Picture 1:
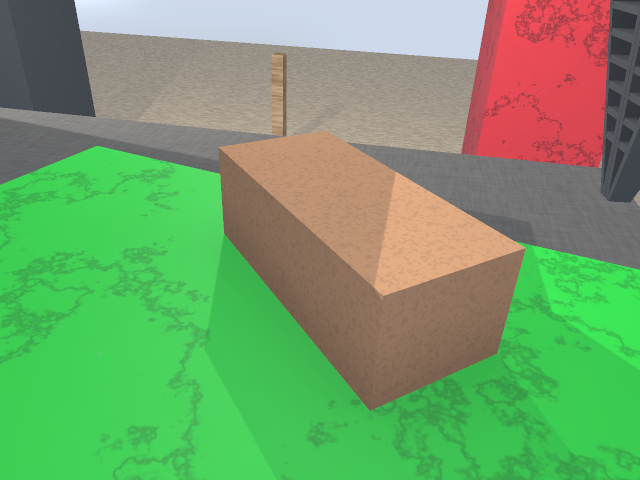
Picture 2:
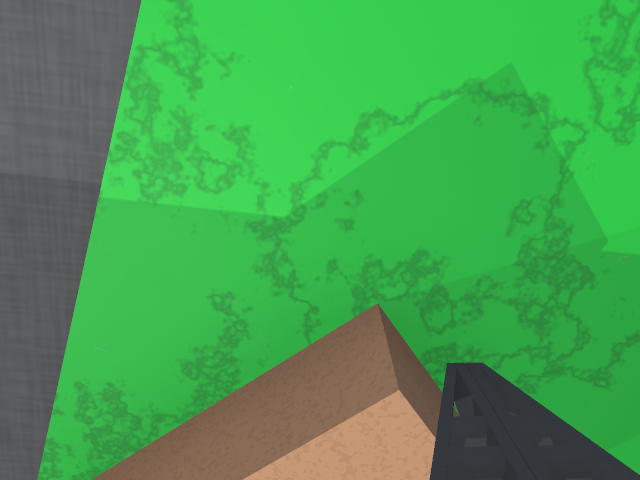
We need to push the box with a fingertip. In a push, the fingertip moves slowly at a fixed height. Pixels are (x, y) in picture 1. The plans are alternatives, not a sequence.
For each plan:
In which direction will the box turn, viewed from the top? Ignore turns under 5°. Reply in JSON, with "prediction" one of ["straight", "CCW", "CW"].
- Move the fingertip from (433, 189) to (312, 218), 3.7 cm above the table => {"prediction": "CCW"}
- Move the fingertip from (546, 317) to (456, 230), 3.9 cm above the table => {"prediction": "CCW"}
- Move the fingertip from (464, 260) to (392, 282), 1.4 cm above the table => {"prediction": "CW"}
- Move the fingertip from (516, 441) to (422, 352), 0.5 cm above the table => {"prediction": "straight"}
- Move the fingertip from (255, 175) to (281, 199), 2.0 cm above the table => {"prediction": "straight"}
